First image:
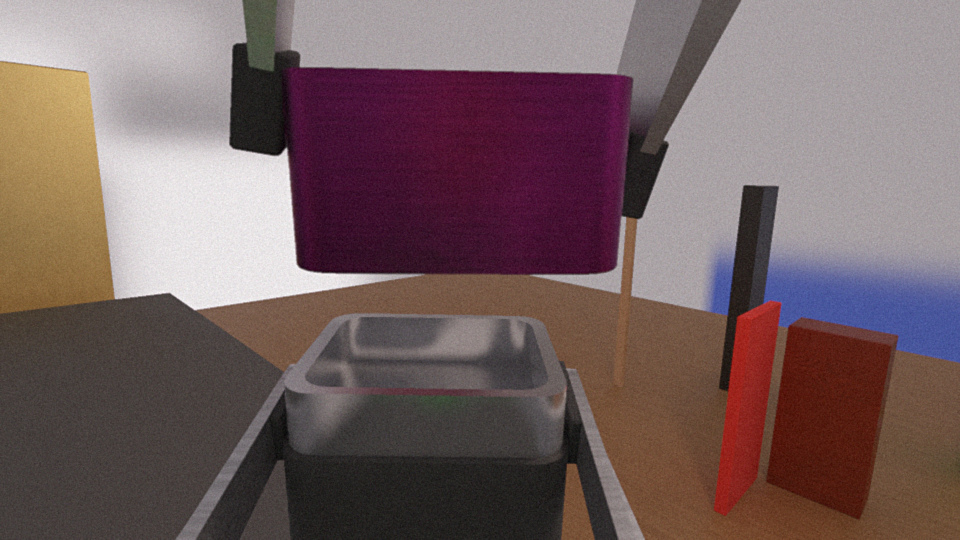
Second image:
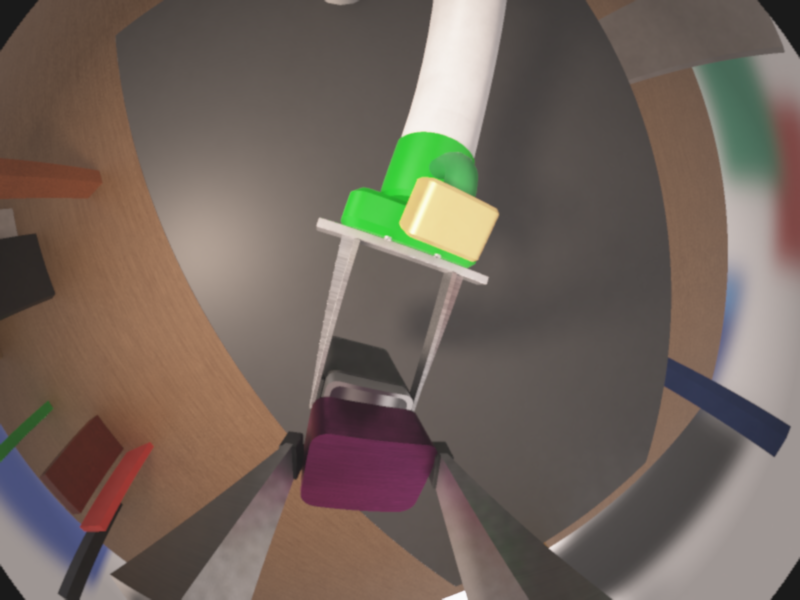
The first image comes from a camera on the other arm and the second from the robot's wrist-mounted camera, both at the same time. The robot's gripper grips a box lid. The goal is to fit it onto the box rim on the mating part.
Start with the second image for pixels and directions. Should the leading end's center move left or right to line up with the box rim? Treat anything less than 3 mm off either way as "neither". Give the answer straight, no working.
Right
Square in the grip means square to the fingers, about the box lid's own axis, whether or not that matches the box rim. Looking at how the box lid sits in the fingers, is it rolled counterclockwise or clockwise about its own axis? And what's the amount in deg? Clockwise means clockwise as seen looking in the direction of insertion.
12° clockwise
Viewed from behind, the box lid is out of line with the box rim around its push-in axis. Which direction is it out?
Counterclockwise
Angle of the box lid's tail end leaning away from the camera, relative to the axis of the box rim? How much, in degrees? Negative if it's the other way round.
0
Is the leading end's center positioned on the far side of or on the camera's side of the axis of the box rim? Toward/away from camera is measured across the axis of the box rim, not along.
Camera's side
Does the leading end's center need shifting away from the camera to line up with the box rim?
Yes
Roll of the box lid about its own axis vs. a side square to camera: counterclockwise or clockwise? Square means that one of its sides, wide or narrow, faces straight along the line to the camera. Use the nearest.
Clockwise
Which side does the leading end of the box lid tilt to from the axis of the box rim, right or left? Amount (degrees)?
0°
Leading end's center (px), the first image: (458, 246)
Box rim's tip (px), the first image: (433, 347)
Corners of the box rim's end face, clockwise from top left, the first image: (337, 312), (541, 316), (572, 397), (273, 393)
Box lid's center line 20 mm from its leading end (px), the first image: (459, 154)
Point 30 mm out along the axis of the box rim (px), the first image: (433, 221)
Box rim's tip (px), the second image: (363, 419)
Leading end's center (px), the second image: (359, 439)
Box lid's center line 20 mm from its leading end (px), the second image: (364, 461)
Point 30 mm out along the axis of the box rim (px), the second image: (370, 447)
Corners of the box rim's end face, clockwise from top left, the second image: (328, 378), (415, 397), (393, 451), (312, 438)
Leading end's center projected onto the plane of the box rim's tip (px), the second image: (355, 416)
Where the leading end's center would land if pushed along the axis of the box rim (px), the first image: (457, 349)
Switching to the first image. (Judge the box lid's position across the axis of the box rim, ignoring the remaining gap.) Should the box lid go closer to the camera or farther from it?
Farther
